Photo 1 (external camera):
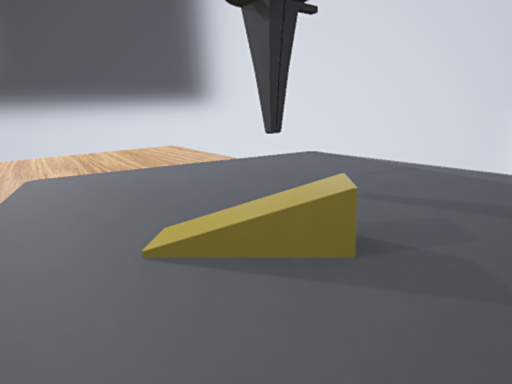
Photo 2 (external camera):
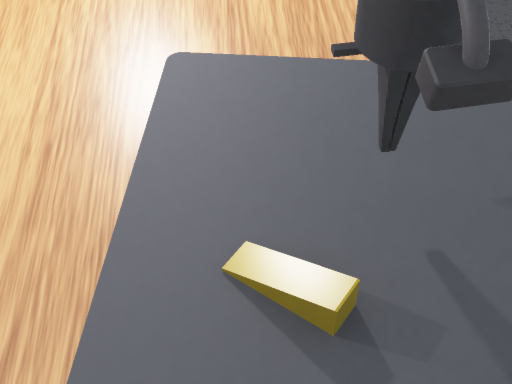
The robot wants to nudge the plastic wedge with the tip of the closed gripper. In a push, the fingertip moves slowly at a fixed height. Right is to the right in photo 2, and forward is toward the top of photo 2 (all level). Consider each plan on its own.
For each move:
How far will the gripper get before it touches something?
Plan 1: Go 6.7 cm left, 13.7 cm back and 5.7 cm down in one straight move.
About 11.6 cm
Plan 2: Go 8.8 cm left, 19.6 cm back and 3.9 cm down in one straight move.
About 11.4 cm
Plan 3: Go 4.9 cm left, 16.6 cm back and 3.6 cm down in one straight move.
About 11.8 cm
